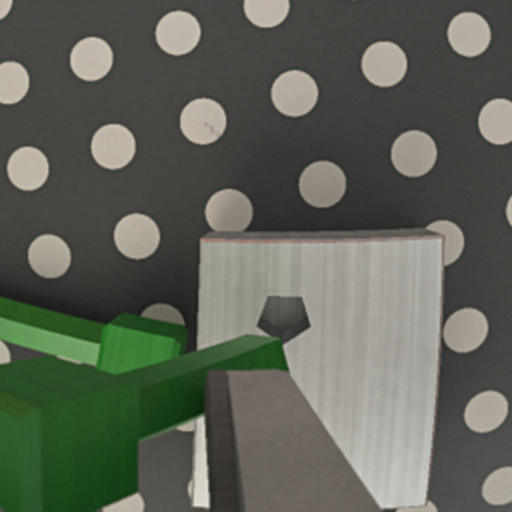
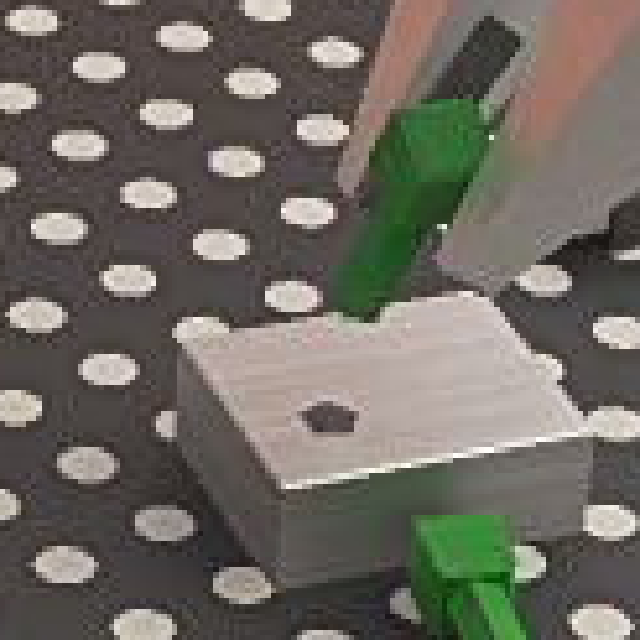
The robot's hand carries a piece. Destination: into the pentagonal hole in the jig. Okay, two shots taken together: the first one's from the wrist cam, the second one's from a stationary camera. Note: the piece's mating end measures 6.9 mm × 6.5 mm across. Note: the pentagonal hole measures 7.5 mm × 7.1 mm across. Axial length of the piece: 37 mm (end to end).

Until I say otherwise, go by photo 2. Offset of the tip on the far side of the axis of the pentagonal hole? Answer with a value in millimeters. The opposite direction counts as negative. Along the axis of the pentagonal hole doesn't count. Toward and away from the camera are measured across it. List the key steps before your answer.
Tip at (358, 299), pentagonal hole at (330, 418)
Gap along the axis ≈ 18.1 mm
Pushed straight in, it lands at (346, 426)
Its miss has a component of 6.0 px to the near side
Scale that way ≈ 4.59 px/mm
Offset = 6.0 / 4.59 = 1.3 mm
So: -1.3

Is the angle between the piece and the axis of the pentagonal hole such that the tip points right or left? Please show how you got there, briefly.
Tip at (358, 299)
30 mm back along its center line: (431, 170)
If it were straight, that would be at (378, 78)
The difference has a component of 60.6 px right
At about 8.75 px/mm, that's 60.6 / 8.75 = 6.9 mm
Its tail end leans asin(6.9 / 30) = 13° that way, so its tip points left
So: left

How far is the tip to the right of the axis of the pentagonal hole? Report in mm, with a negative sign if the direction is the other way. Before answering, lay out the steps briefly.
Tip at (358, 299), pentagonal hole at (330, 418)
Gap along the axis ≈ 18.1 mm
Pushed straight in, it lands at (346, 426)
Its miss has a component of 17.5 px right
Scale that way ≈ 8.2 px/mm
Offset = 17.5 / 8.2 = 2.1 mm
So: 2.1

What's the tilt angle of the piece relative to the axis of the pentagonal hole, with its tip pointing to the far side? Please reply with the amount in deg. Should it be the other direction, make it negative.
26
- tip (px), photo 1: (263, 360)
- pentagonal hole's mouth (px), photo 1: (284, 318)
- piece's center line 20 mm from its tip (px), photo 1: (144, 405)
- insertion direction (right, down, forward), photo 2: [-0.06, 0.76, 0.65]
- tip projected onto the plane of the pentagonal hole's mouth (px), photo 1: (268, 327)

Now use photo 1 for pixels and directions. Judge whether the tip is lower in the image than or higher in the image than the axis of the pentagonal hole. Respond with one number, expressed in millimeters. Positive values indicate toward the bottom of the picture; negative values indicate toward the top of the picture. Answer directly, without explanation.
1.3
